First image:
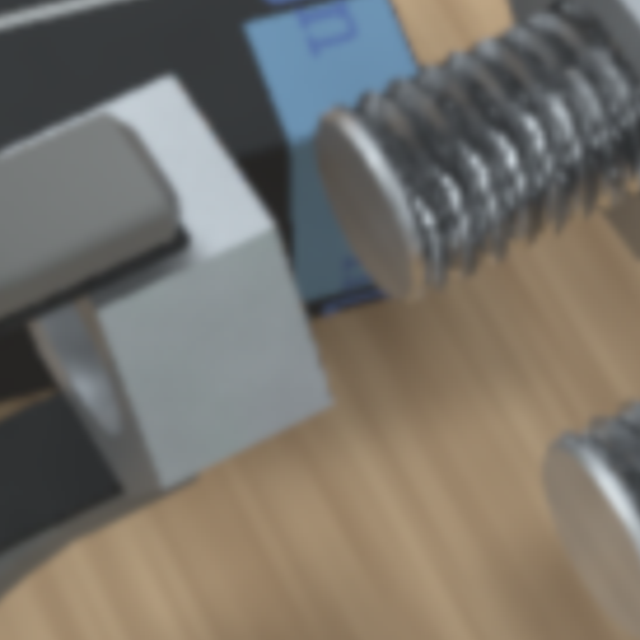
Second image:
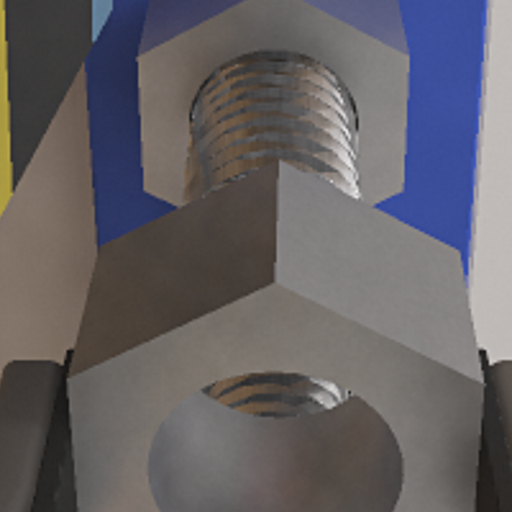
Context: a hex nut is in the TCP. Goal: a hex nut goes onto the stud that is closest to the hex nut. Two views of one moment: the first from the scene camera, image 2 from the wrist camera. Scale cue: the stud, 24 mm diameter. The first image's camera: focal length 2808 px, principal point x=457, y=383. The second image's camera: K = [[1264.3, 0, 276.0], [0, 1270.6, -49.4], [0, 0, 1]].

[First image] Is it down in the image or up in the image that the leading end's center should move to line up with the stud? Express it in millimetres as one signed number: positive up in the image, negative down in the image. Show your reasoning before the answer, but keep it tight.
Leading end at x=234, y=252, stud at x=362, y=210
Gap along the axis ≈ 15.2 mm
Pushed straight on, it lands at x=354, y=195
Its miss has a component of 16.5 px up in the image
Scale that way ≈ 9.07 px/mm
Offset = 16.5 / 9.07 = 1.8 mm
So: -1.8
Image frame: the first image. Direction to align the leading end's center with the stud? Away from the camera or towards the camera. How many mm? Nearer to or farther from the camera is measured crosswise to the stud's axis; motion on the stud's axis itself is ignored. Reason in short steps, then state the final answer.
The first image: leading end at x=234, y=252, stud at x=362, y=210
The second image: leading end at x=278, y=331, stud at x=273, y=259
Let g be the gap along the axis, d the offset away from the first image's camera, and s the offset downward in the first image
s ≈ -1.8 mm
In the first image it looks 14.6 mm out along the axis: 0.96 g + 0.29 d = 14.6
In the second image it looks 0.7 mm across the axis (right is positive): -0.85 d - 0.52 s = 0.7
Solving: g = 15.1 mm, d = 0.3 mm
So: 0.3 mm towards
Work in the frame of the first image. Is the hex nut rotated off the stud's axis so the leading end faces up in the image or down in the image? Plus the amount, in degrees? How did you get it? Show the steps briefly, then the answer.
Leading end at x=234, y=252
20 mm back along its center line: x=69, y=331
If it were straight, that would be at x=69, y=329
The difference has a component of 1.7 px down in the image
At about 9.38 px/mm, that's 1.7 / 9.38 = 0.2 mm
Its back end leans asin(0.2 / 20) = 1° that way, so its leading end points up in the image
So: 1 degree up
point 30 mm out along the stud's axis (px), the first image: x=120, y=324
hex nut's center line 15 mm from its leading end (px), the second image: x=276, y=431
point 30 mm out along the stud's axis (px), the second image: x=272, y=444
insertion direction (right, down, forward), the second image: [0.00, -0.39, 0.92]
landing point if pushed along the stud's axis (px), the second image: x=278, y=247
